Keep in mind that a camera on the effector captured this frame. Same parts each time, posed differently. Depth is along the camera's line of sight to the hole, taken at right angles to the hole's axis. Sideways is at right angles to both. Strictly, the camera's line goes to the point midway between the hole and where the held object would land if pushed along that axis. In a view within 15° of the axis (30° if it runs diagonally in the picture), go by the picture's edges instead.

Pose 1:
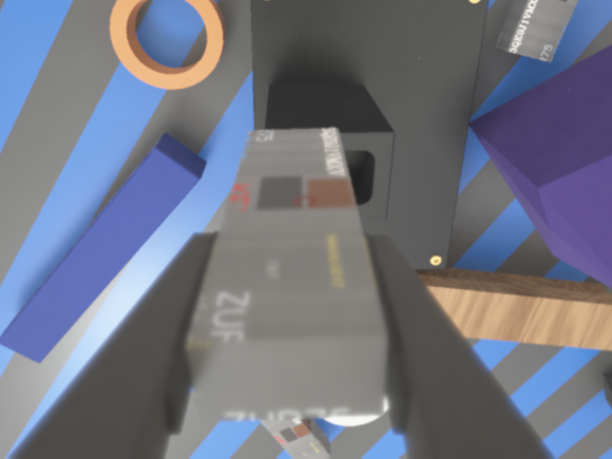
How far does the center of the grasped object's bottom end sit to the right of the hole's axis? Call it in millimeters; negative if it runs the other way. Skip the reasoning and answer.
-7
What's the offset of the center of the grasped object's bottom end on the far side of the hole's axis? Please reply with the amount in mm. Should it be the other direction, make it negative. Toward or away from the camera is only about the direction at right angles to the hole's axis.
-17
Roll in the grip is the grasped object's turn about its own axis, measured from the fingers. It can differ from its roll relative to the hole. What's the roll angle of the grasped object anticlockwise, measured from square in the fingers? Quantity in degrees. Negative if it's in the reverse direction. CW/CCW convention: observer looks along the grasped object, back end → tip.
3
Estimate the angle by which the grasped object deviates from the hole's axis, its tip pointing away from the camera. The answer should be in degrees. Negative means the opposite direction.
0
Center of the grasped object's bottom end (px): [294, 153]
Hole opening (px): [328, 178]
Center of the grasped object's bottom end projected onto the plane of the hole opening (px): [292, 121]
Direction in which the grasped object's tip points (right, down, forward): [-0.02, -0.37, 0.93]

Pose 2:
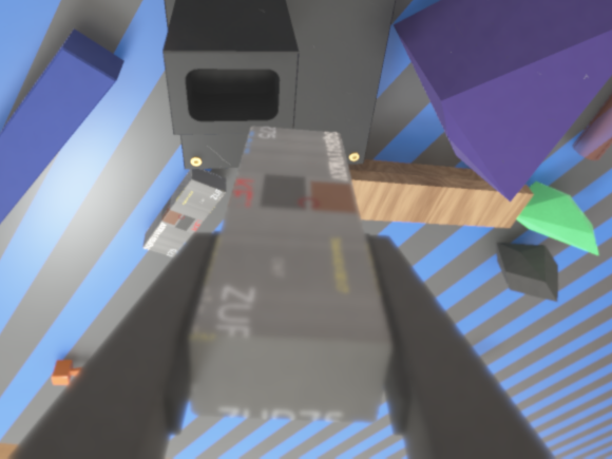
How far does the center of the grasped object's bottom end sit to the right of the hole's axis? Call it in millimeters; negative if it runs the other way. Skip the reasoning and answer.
13
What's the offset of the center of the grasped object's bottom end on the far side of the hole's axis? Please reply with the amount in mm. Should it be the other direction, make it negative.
-4
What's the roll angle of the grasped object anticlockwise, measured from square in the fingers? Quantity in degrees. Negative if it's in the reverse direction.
-3
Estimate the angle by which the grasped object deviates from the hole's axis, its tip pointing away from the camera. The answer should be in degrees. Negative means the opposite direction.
17
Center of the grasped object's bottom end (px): [293, 153]
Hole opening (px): [233, 96]
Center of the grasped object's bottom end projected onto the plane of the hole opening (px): [280, 78]
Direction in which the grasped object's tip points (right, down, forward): [-0.02, -0.37, 0.93]

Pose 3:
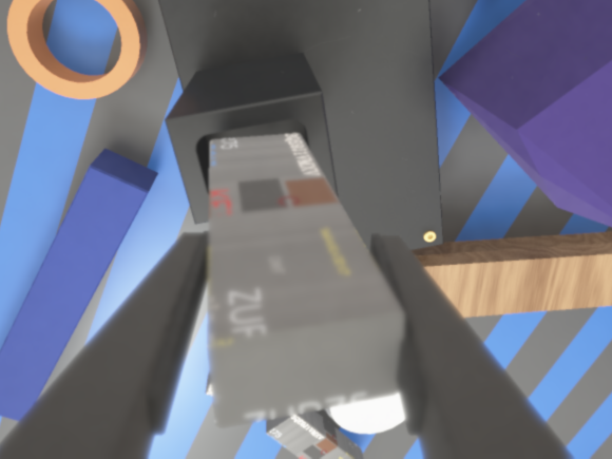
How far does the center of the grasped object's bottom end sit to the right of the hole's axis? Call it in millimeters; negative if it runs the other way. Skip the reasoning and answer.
0
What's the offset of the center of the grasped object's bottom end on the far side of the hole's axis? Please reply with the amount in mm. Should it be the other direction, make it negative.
-2
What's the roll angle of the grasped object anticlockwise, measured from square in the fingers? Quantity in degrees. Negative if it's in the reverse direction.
3
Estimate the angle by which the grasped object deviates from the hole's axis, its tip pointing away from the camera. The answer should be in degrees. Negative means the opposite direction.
2
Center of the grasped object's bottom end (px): [257, 160]
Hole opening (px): [256, 161]
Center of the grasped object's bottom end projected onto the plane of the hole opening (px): [257, 152]
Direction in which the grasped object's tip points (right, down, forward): [-0.20, -0.33, 0.92]

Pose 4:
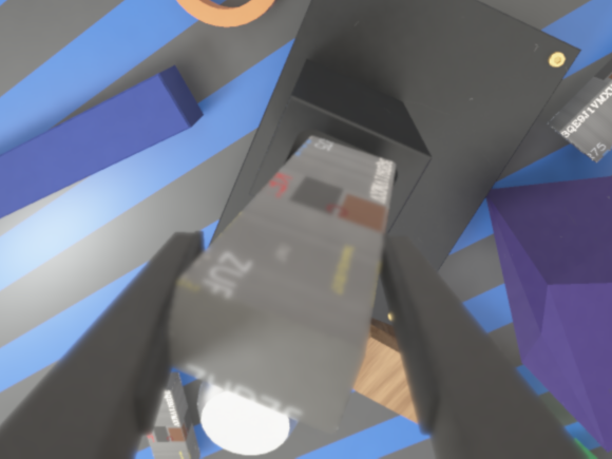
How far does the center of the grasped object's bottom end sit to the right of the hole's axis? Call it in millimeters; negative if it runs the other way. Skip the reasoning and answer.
2
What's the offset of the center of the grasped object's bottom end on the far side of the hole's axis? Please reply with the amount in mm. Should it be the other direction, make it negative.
-3
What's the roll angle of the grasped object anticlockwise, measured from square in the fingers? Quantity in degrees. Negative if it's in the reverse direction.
-13
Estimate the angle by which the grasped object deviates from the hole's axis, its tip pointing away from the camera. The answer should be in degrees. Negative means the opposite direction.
5
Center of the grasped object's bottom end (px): [345, 172]
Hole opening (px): [337, 177]
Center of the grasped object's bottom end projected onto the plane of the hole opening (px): [345, 162]
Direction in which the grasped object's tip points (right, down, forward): [0.23, -0.26, 0.94]

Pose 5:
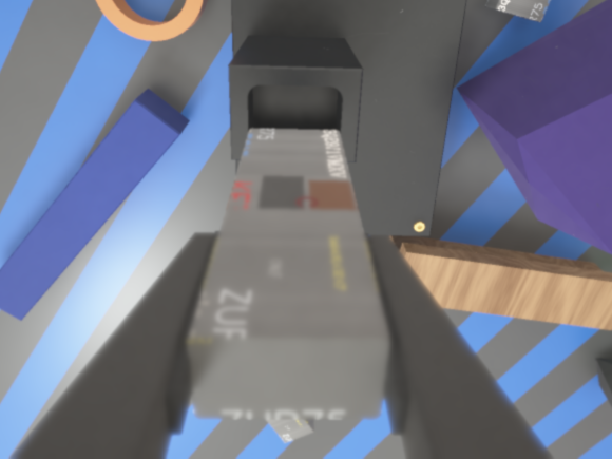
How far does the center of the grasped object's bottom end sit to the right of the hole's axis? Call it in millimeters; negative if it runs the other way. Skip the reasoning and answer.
0
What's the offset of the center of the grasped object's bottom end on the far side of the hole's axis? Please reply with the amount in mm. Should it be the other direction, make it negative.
0
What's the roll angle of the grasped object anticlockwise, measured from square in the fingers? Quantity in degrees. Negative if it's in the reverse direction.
0
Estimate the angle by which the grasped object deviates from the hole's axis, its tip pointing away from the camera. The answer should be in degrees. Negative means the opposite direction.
0
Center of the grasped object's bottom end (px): [294, 153]
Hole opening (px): [294, 116]
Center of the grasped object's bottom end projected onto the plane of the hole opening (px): [294, 116]
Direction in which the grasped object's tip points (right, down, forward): [-0.02, -0.37, 0.93]

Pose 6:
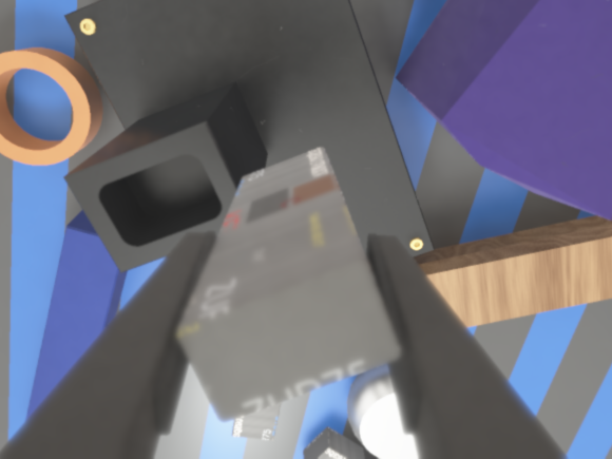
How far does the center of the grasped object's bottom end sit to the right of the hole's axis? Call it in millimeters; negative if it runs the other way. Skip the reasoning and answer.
25
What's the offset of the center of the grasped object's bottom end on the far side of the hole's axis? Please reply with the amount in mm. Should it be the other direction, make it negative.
-15
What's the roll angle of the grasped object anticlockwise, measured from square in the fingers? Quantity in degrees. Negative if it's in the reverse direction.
23
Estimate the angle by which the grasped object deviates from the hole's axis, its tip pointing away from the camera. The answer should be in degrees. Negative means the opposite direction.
7
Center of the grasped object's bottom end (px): [291, 184]
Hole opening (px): [160, 202]
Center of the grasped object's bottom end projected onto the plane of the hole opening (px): [291, 180]
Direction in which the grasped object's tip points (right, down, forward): [-0.04, -0.18, 0.98]

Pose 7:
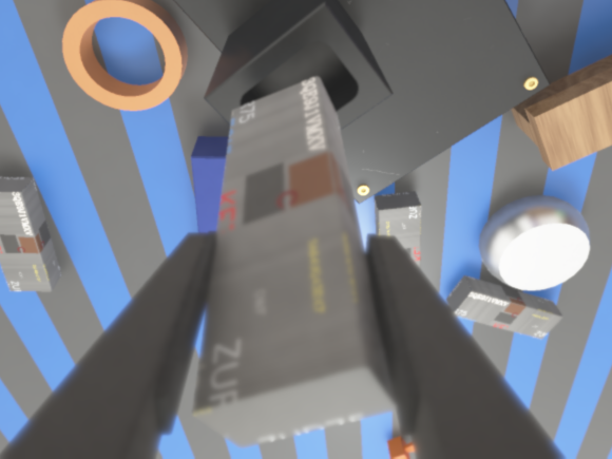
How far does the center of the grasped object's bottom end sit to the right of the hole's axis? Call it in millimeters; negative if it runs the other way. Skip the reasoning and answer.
-3
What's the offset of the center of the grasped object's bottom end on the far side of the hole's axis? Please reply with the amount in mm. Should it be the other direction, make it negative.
-1
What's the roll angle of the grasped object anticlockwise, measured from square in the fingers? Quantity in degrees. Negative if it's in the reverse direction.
25
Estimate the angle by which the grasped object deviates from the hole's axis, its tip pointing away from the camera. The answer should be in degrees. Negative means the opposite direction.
-8
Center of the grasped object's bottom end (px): [285, 114]
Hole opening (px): [299, 96]
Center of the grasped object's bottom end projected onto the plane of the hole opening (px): [285, 92]
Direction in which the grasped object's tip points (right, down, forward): [-0.06, -0.60, 0.80]

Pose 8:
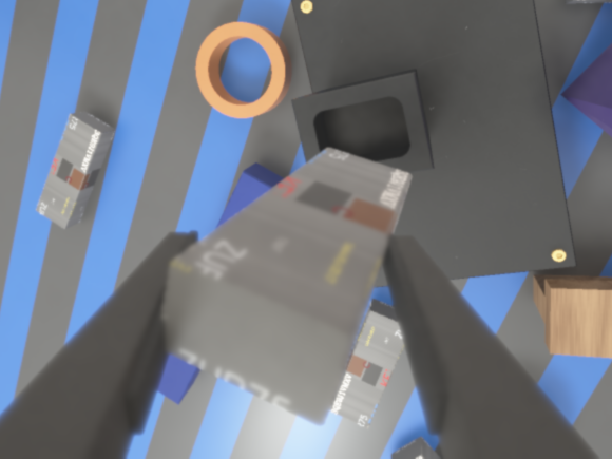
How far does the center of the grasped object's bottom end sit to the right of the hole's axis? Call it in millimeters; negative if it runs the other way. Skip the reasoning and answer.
4
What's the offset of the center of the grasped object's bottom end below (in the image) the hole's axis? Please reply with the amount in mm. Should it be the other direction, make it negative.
6
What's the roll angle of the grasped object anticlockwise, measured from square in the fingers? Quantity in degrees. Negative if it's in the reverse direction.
-12
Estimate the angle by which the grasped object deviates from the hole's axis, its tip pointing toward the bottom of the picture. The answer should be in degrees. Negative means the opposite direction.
-1
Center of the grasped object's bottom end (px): [361, 183]
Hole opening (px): [360, 133]
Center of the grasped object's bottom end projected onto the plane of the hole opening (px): [374, 157]
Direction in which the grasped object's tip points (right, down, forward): [0.31, -0.19, 0.93]
